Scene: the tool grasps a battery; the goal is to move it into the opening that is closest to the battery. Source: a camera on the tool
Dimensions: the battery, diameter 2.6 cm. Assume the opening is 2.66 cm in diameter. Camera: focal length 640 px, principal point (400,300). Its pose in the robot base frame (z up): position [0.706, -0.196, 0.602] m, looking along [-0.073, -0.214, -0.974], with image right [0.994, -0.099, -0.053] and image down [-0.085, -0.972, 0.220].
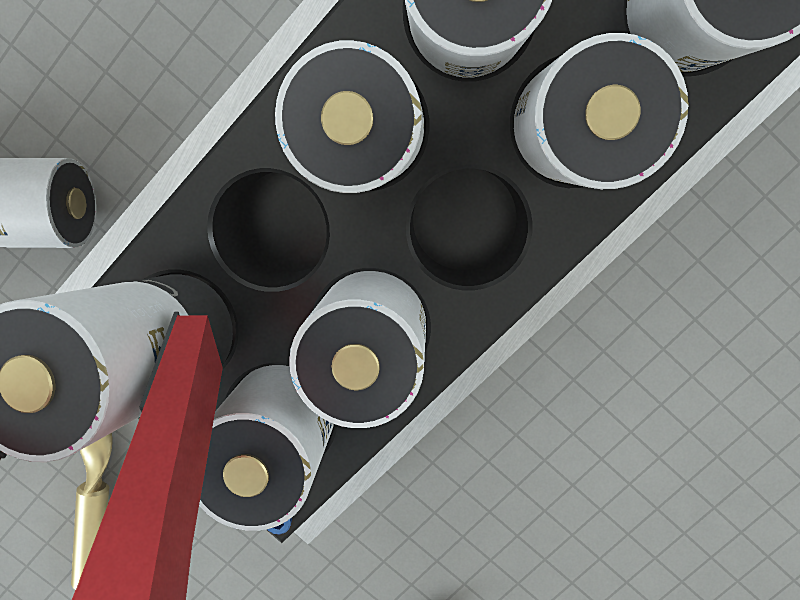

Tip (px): (179,329)
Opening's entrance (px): (179,327)
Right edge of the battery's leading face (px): (233,331)
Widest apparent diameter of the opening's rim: 113 px
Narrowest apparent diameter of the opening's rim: 103 px
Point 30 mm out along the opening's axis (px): (119,368)
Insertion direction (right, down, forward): [0.05, -0.22, 0.97]
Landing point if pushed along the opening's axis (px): (185,325)
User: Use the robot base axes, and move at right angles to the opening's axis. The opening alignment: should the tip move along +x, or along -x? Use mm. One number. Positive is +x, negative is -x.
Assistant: -2
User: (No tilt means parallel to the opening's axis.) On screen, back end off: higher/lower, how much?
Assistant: Higher, 6°
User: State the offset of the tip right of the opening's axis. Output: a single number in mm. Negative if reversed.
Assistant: 2
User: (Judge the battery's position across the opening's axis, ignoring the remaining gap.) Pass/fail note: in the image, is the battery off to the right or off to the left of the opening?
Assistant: Off to the right
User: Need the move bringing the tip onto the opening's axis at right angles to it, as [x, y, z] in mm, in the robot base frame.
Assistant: [-1.6, -0.4, 0.0]
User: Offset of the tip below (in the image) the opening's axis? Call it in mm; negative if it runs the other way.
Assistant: -1
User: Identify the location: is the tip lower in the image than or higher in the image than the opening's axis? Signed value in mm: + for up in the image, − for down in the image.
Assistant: 1
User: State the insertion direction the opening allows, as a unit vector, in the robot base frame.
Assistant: [0.00, 0.00, -1.00]
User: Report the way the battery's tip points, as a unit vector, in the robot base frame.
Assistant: [0.07, -0.11, -0.99]
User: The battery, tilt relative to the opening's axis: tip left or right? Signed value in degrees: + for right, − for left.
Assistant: 4
